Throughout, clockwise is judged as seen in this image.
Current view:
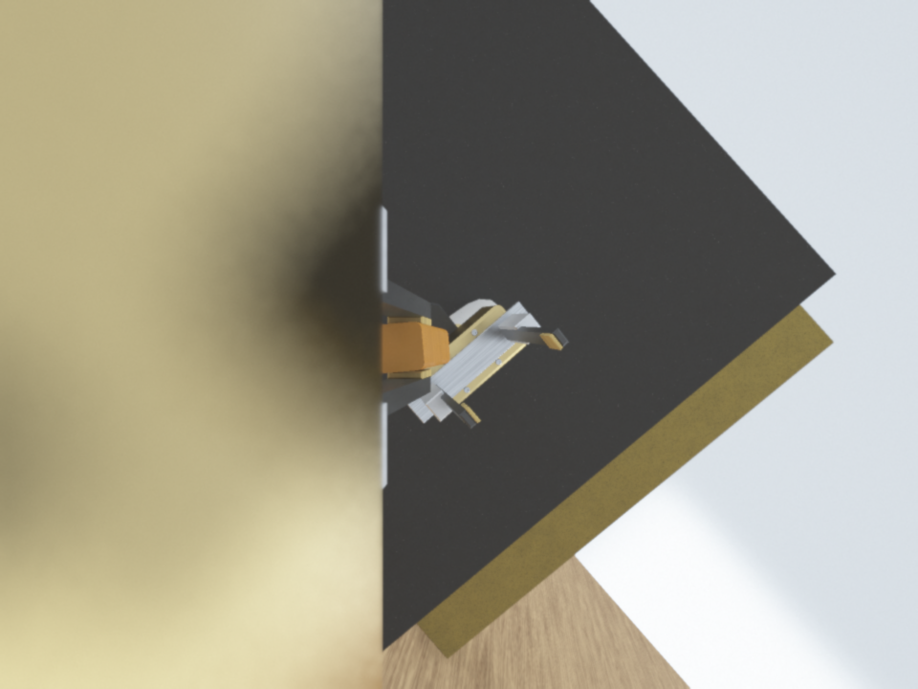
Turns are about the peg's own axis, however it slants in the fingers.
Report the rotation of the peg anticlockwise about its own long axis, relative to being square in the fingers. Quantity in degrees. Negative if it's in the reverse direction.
5.0
